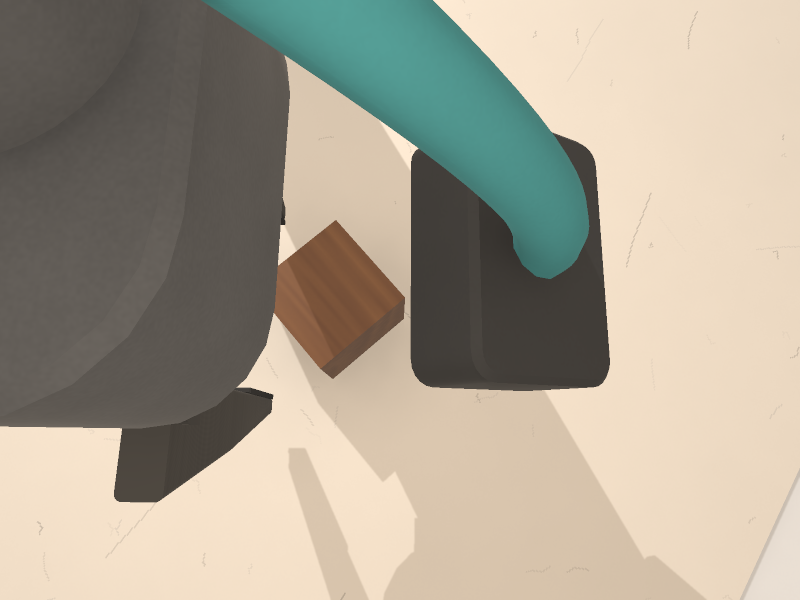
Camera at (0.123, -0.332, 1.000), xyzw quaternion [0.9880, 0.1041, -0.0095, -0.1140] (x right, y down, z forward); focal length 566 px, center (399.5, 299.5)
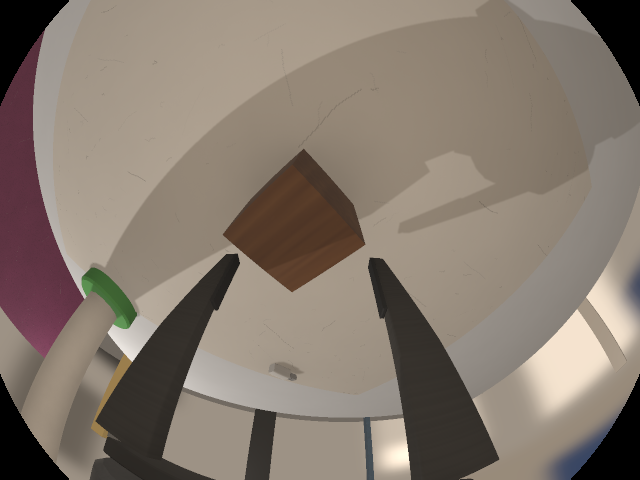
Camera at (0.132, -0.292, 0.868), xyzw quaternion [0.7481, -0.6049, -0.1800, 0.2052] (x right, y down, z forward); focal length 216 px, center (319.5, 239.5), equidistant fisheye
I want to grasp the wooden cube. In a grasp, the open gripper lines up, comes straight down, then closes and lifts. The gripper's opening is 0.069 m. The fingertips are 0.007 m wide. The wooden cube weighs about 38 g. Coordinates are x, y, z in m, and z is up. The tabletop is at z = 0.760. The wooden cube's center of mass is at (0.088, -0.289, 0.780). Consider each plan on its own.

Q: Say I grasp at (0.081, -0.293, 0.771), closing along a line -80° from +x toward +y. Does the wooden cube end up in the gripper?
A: No.

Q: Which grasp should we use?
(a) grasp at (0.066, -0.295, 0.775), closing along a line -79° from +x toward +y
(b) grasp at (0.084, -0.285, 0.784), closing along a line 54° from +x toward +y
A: (b)

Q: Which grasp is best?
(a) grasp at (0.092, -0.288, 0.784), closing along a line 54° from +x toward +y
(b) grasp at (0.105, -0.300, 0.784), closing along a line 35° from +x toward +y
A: (a)

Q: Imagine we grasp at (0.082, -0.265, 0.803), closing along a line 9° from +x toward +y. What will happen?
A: The fingers miss it, and close on air.

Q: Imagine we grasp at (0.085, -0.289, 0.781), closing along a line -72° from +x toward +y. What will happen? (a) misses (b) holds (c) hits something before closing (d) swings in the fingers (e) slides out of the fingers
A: b

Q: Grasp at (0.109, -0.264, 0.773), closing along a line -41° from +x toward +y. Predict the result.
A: The fingers miss it, and close on air.

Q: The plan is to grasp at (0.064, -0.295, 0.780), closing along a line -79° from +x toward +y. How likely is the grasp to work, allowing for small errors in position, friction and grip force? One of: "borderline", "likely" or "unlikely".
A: unlikely

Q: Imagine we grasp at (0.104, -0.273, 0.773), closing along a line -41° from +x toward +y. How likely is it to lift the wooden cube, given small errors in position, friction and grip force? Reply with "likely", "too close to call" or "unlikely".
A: too close to call
